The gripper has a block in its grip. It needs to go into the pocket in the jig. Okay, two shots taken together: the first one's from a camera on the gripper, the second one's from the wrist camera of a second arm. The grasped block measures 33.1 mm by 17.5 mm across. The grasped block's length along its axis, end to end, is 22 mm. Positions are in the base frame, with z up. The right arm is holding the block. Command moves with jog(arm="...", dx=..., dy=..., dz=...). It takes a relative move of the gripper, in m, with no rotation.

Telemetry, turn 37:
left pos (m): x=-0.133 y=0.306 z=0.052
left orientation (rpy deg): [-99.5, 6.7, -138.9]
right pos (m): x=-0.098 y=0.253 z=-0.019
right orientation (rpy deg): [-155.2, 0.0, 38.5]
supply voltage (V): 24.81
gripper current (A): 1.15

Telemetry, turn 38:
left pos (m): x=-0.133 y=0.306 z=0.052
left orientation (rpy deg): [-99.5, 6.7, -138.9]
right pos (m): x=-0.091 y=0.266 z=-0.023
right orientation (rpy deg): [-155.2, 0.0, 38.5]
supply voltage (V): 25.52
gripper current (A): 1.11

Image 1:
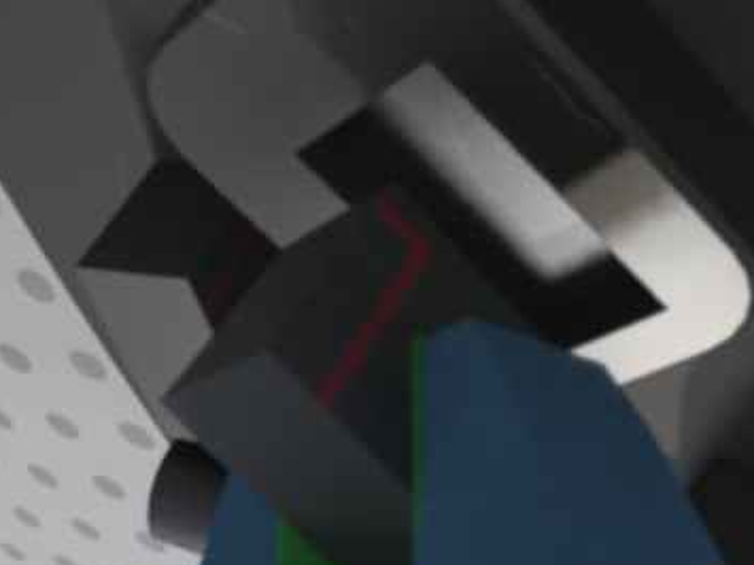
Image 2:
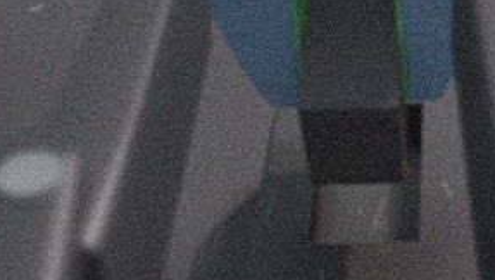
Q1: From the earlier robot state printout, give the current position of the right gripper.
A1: x=-0.091 y=0.266 z=-0.023

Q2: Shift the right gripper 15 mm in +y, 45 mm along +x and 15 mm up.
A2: jog(arm="right", dx=0.045, dy=0.015, dz=0.015)

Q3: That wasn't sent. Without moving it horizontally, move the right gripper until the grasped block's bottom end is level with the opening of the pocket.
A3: jog(arm="right", dx=0.000, dy=0.000, dz=-0.014)
